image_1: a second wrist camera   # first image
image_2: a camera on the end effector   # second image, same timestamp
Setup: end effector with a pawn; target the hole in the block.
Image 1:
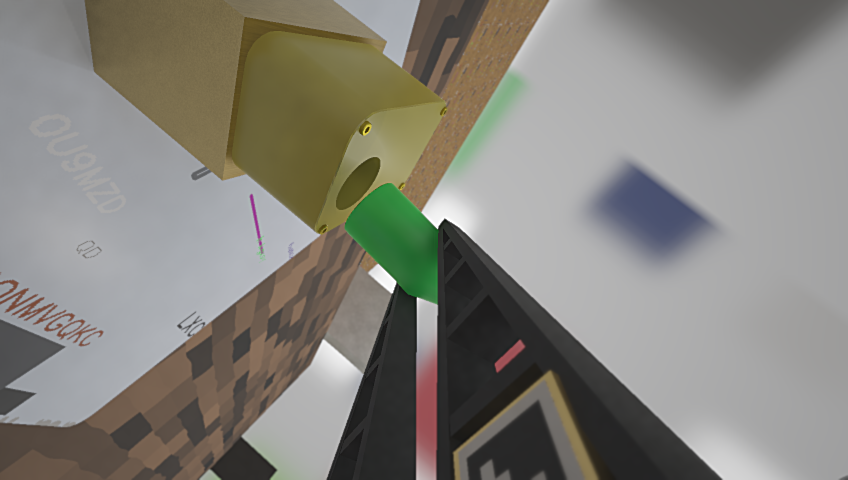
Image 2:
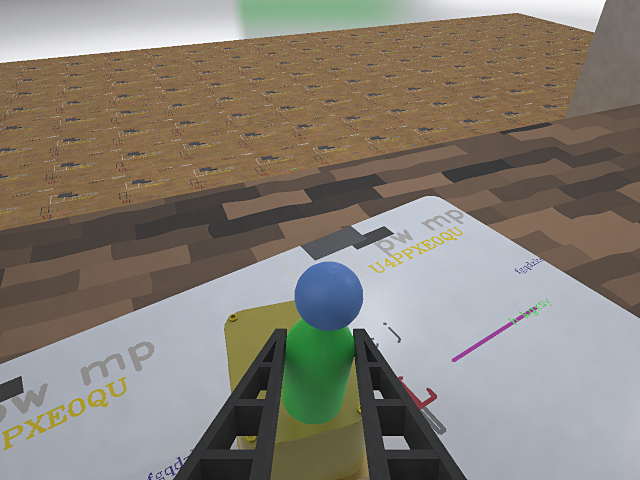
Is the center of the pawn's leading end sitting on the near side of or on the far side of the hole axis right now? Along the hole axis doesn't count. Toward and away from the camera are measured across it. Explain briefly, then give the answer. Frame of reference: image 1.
Image 1: leading end at (368, 206), hole at (359, 184)
Image 2: leading end at (312, 396), hole at (311, 390)
Let g be the gap along the axis, d the offset away from image 1's camera, and s the offset downward in image 1
s ≈ 4.5 mm
In image 1 it looks 8.1 mm out along the axis: 0.94 g + 0.35 d - 0.01 s = 8.1
In image 2 it looks -2.1 mm out along the axis: 0.56 g + 0.76 d - 0.32 s = -2.1
Solving: g = 12.4 mm, d = -10.0 mm
Answer: Near side
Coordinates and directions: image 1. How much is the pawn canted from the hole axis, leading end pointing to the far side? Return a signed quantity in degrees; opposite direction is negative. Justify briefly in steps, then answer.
If it were straight, the pawn would be seen about 73° from end-on
It's seen about 75° from end-on
Its rear end leans 75 - 73 = 2° to the far side, so its leading end points to the near side
Answer: -2
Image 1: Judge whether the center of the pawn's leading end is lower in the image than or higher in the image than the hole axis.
Lower
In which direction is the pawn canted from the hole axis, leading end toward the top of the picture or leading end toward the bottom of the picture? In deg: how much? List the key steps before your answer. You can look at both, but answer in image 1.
Leading end at (368, 206)
30 mm back along its center line: (423, 261)
If it were straight, that would be at (428, 255)
The difference has a component of 8.0 px toward the bottom of the picture
At about 2.62 px/mm, that's 8.0 / 2.62 = 3.1 mm
Its rear end leans asin(3.1 / 30) = 6° that way, so its leading end points toward the top of the picture
Answer: Up, 6°
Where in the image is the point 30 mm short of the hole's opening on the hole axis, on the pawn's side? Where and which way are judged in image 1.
(414, 229)
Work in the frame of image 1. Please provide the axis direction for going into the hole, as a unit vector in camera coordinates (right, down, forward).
[-0.77, -0.63, 0.07]
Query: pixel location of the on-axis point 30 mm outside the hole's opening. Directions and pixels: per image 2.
(310, 347)
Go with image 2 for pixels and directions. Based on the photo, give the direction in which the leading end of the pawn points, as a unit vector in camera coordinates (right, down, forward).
[-0.10, 0.78, 0.62]
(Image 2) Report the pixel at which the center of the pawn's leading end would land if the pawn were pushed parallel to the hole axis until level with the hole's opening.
(312, 412)
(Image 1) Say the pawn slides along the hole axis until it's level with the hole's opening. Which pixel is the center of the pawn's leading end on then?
(344, 187)
